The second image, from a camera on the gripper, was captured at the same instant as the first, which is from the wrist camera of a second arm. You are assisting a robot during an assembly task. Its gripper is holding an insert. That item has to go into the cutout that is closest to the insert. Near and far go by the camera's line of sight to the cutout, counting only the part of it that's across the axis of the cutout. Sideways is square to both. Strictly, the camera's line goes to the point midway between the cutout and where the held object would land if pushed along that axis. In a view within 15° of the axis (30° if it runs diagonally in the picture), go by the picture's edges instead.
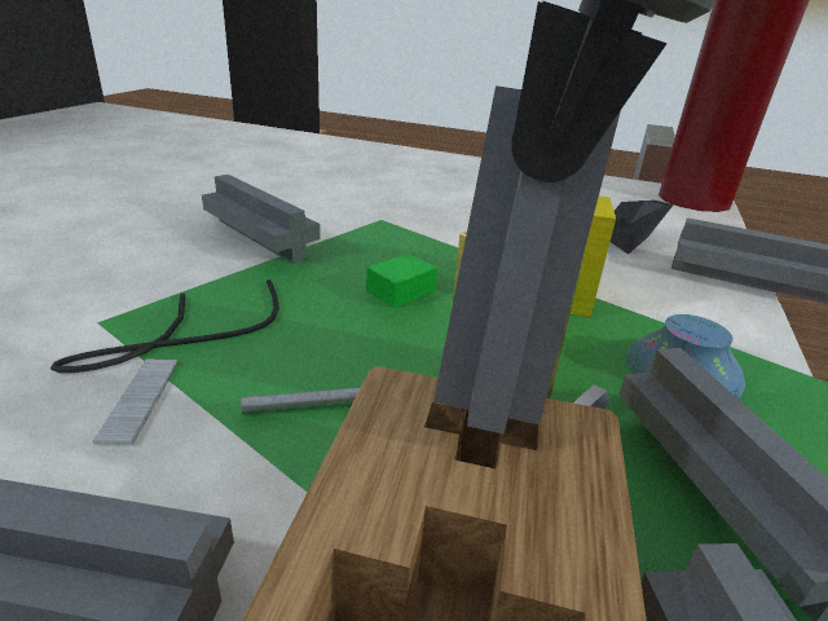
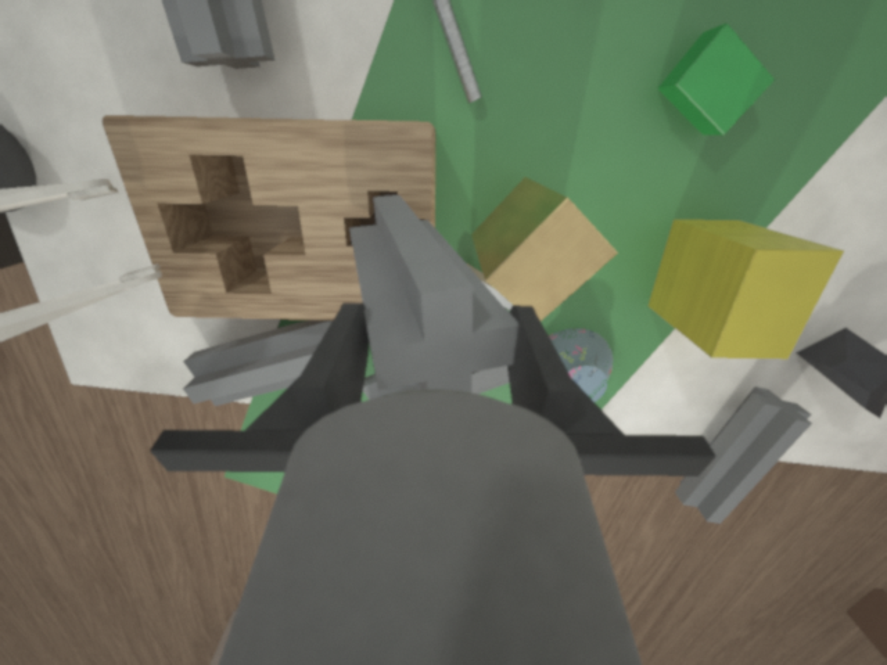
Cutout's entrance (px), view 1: (482, 425)
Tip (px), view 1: (485, 405)
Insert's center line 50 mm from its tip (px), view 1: (513, 284)
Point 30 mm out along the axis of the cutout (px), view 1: (491, 363)
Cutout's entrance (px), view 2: (384, 232)
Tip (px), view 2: (390, 236)
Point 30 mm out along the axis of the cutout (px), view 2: (376, 247)
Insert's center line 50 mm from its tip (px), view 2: (407, 270)
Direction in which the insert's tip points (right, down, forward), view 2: [-0.26, -0.50, 0.83]
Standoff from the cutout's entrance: 6.5 mm
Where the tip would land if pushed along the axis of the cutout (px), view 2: (392, 233)
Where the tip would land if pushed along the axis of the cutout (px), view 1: (483, 418)
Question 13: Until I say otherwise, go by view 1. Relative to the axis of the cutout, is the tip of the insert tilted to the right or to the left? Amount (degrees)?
Left, 3°
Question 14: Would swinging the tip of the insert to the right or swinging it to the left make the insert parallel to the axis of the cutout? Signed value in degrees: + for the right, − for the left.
3
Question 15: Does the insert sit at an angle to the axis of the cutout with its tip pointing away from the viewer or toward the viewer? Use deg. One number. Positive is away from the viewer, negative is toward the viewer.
-15
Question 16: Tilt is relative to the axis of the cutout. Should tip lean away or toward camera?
away
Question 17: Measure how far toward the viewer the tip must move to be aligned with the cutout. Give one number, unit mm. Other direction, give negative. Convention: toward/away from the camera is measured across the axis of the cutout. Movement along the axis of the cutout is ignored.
4.1
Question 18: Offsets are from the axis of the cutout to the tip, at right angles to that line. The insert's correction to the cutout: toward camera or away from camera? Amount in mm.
Toward camera, 4.1 mm.
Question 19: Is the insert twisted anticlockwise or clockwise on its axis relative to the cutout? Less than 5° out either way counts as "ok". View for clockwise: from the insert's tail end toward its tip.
ok
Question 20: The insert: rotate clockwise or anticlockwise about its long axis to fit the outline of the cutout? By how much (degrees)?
Clockwise, 4°
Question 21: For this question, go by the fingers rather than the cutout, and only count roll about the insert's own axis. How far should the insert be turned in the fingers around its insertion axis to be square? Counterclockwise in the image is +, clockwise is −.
-3°
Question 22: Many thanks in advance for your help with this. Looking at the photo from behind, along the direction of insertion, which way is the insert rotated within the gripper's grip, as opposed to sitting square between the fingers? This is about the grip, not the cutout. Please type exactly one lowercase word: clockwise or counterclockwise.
counterclockwise
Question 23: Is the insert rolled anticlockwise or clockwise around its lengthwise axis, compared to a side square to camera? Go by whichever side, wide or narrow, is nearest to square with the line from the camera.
Anticlockwise
